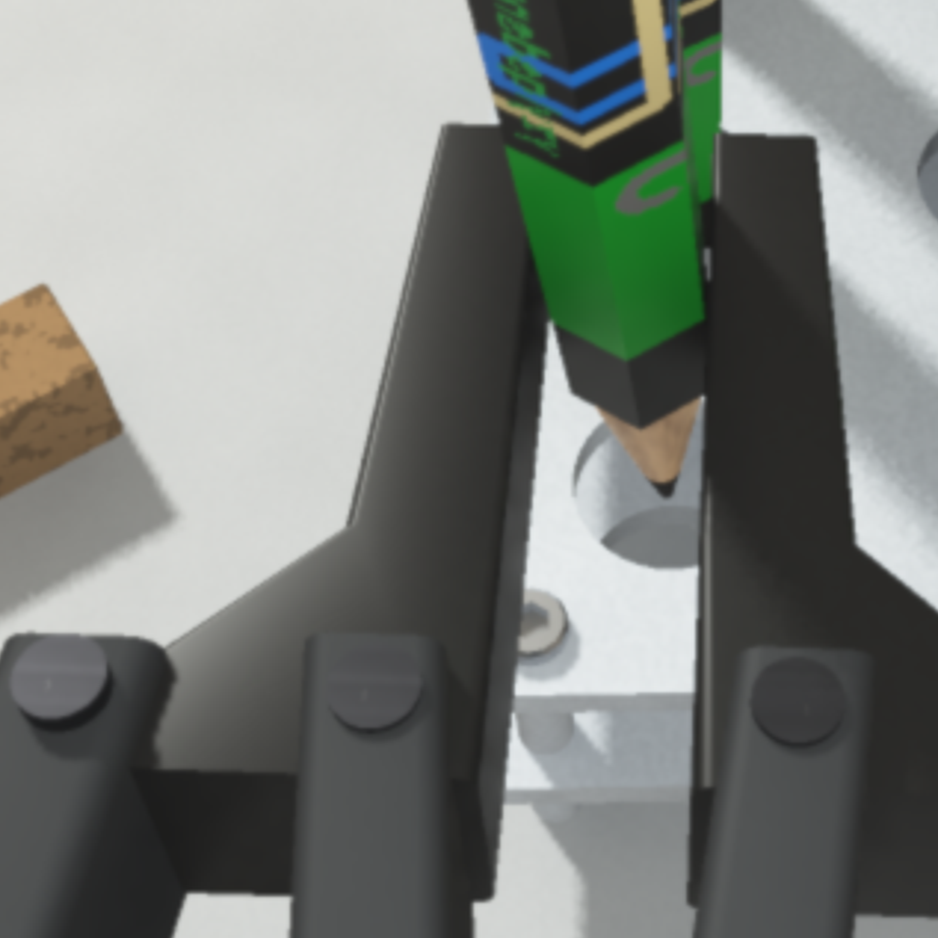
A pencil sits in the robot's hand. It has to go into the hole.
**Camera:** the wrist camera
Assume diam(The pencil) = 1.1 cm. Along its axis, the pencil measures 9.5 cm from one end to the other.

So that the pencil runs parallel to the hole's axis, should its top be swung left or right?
Right
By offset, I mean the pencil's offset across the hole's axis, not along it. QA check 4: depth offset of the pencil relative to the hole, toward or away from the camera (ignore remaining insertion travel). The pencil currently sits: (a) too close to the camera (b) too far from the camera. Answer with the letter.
a
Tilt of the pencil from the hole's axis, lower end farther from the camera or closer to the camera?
Farther
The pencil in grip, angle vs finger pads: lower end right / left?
Right
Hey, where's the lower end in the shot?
(666, 492)
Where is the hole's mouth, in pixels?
(671, 480)
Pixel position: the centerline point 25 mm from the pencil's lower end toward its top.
(642, 361)
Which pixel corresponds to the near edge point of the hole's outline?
(674, 569)
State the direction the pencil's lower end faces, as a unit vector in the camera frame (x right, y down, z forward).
[0.04, 0.46, 0.89]
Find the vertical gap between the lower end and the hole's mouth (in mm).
9.9
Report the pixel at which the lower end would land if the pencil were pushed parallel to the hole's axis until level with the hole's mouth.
(668, 551)
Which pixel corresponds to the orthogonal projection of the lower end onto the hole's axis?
(670, 419)
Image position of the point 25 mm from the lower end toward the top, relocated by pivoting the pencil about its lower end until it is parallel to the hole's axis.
(661, 313)
